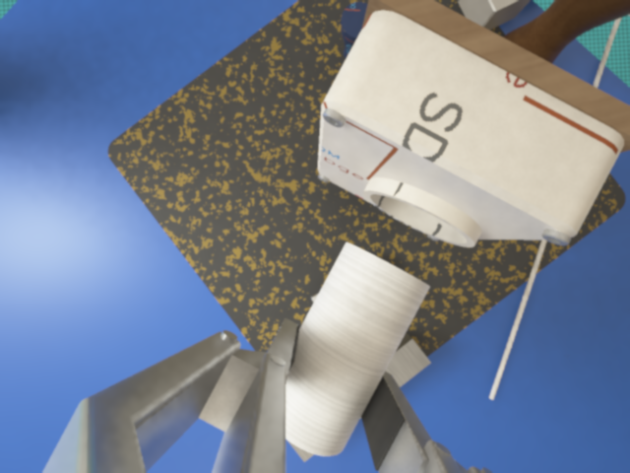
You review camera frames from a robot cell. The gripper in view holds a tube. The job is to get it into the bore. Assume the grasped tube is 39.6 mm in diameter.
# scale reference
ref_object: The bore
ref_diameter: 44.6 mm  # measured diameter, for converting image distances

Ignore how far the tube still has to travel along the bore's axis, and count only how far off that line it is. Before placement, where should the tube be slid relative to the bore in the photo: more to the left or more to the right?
It should be slid more to the right.
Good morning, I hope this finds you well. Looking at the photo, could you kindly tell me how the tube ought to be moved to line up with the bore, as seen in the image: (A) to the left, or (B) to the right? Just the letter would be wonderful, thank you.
B
